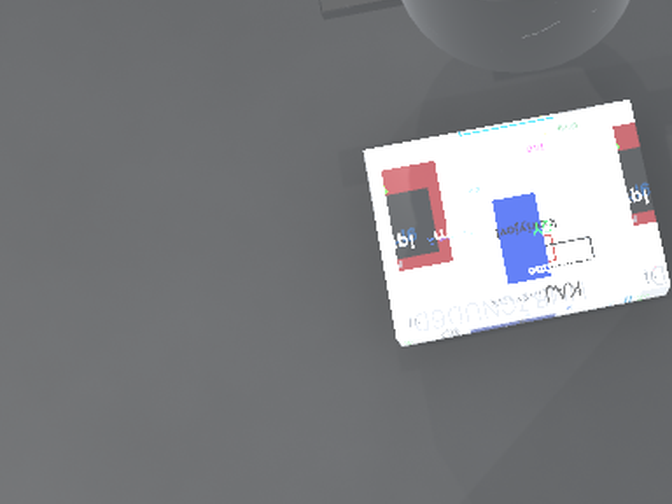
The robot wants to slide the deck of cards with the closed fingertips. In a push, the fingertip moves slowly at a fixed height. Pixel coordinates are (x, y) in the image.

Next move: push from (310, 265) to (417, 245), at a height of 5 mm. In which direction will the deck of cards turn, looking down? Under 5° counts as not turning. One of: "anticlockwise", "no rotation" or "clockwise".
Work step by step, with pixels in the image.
In the image, it goes mostly right.
The center of mass is at (515, 223).
The push's line passes through the center of mass.
Pushing right, through the center of mass, slides it with almost no turn.
Answer: no rotation
